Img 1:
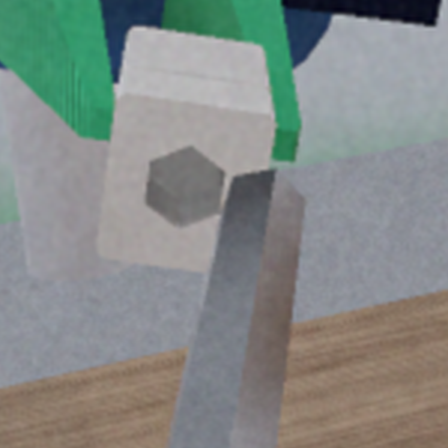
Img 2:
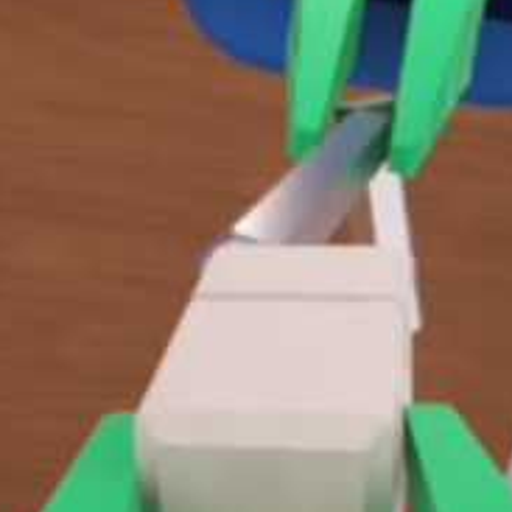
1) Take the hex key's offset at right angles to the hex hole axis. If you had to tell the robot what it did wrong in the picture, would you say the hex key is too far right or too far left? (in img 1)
I'd say it's too far right.
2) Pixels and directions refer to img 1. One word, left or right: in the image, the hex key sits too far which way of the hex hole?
right
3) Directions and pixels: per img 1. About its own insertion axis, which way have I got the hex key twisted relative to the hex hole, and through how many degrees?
Clockwise, through 8 degrees.
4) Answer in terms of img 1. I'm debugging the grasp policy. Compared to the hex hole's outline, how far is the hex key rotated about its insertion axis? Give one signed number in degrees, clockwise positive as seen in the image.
8°
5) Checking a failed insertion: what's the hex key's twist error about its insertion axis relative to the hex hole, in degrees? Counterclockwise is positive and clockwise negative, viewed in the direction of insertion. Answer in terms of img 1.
-8°
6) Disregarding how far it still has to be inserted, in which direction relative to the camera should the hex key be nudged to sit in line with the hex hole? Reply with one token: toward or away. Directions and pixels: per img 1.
away
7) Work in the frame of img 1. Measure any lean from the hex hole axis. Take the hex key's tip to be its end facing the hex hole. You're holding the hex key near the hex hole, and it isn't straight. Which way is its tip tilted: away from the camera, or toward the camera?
toward
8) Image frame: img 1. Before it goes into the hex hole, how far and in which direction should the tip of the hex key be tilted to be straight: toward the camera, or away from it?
4° away from the camera
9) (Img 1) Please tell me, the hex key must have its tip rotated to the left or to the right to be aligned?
To the left.
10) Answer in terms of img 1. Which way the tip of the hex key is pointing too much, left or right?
It points too much to the right.
